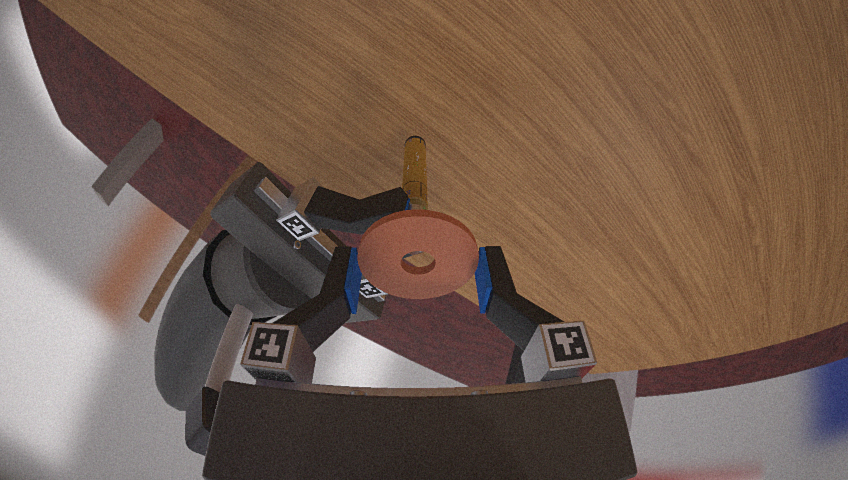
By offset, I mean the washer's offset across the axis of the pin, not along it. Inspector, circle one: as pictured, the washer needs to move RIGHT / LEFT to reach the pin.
Left
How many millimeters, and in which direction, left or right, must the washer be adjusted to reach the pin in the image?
1.8 mm, left
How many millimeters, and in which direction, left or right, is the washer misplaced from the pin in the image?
1.8 mm, right
